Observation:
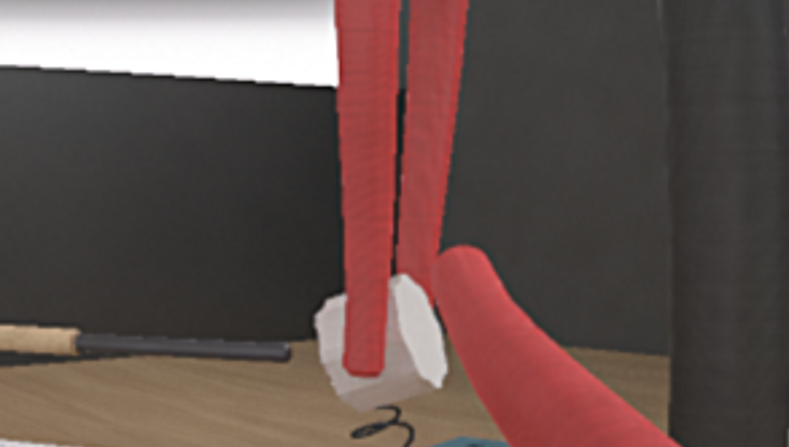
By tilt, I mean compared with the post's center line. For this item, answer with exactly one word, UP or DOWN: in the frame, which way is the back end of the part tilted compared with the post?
UP

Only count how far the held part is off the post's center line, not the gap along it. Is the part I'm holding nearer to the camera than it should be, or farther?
It's nearer than it should be.

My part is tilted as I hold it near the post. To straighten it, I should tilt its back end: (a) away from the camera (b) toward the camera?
a
